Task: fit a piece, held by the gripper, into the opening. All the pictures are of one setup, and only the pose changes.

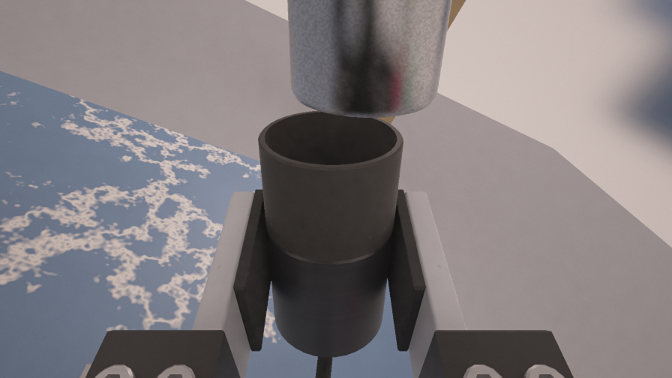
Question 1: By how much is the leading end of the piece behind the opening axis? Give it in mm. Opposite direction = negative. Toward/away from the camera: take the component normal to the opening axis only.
-2
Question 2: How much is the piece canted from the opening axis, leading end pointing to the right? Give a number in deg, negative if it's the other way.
0
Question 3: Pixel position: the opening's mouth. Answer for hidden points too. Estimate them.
(330, 134)
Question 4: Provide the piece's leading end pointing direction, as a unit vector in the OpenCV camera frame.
[-0.01, 0.86, 0.51]

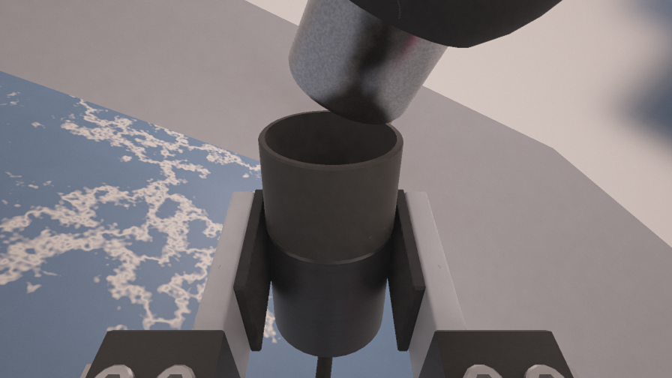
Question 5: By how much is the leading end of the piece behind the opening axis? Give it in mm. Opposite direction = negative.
+7
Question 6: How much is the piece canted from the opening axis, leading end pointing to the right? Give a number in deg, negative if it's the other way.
-22
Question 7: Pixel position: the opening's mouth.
(330, 134)
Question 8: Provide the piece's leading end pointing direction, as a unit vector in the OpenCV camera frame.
[-0.38, 0.65, 0.66]

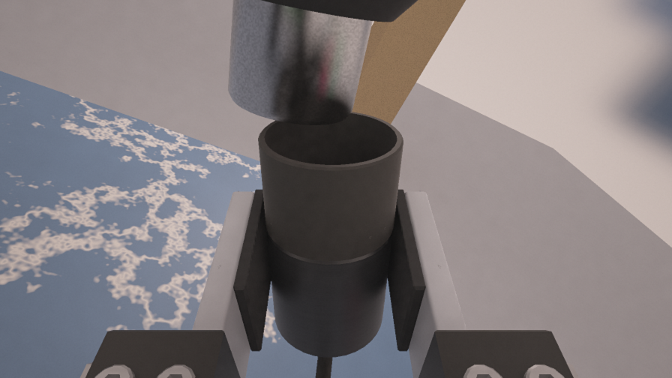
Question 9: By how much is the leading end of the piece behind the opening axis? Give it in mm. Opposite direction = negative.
+8
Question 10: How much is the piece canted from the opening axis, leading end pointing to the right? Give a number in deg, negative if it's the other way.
-10
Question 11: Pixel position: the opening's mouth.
(330, 134)
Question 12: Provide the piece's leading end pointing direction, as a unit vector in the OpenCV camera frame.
[-0.19, 0.86, 0.47]

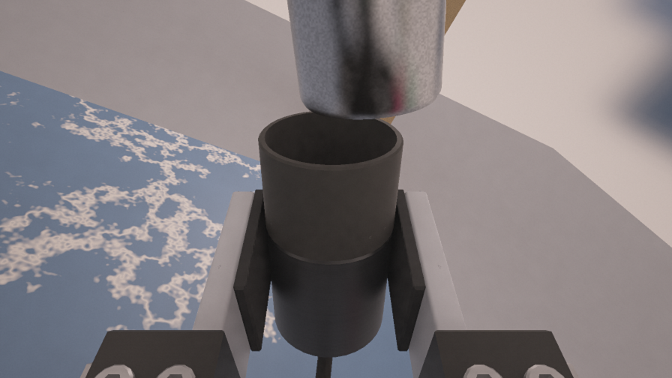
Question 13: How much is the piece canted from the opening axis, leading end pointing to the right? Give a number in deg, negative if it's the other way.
+6
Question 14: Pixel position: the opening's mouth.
(330, 134)
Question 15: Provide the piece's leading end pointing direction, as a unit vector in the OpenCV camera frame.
[0.09, 0.87, 0.49]

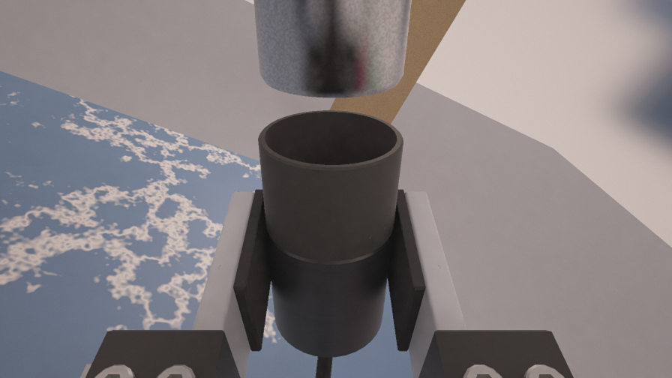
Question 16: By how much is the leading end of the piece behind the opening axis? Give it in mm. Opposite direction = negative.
0
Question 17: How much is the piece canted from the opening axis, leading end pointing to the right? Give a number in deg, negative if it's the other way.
0
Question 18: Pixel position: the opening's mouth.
(330, 134)
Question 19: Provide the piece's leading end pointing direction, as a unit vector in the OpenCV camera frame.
[-0.01, 0.86, 0.51]

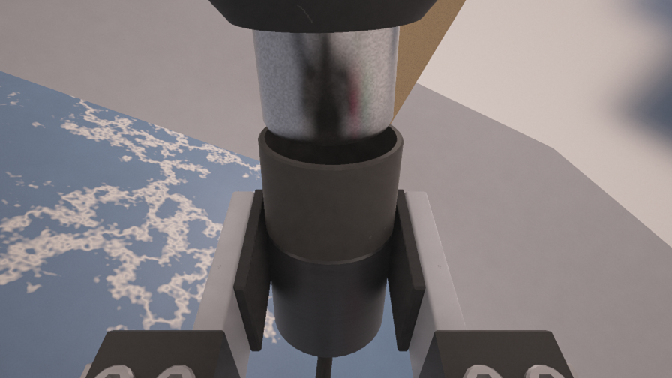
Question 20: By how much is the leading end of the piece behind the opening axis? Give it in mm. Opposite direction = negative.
+3
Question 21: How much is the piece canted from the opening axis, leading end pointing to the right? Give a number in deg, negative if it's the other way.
+2
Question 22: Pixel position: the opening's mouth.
(330, 134)
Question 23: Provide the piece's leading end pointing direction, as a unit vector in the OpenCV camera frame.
[0.02, 0.85, 0.53]

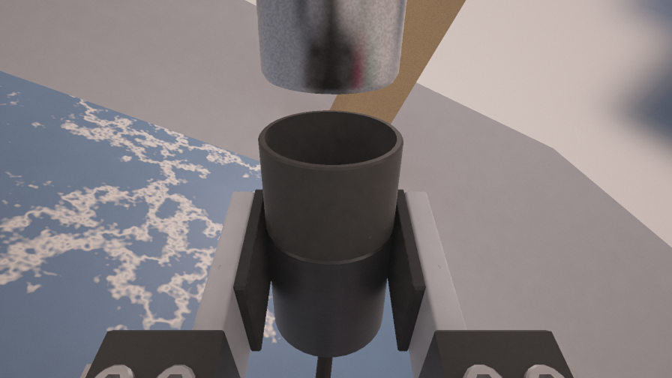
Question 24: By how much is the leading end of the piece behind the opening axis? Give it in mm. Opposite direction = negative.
+3
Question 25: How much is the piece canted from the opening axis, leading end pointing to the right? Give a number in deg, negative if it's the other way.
-1
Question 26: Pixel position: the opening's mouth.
(330, 134)
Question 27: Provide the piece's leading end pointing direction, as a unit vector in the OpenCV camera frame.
[-0.02, 0.86, 0.51]

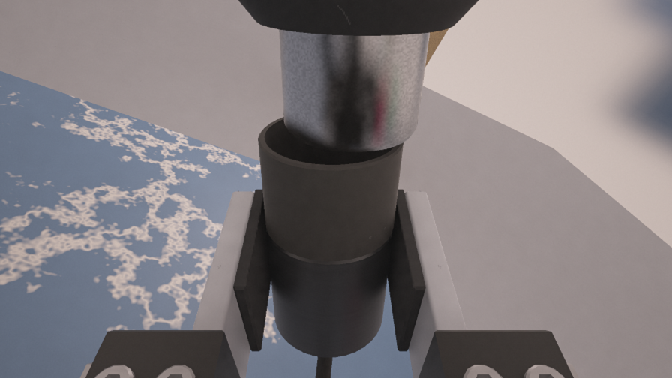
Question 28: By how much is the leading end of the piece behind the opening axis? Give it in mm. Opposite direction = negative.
+1
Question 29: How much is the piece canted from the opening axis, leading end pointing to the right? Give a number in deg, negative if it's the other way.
0
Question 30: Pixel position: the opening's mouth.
(330, 134)
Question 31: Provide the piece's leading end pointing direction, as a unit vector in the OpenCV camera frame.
[-0.01, 0.86, 0.51]
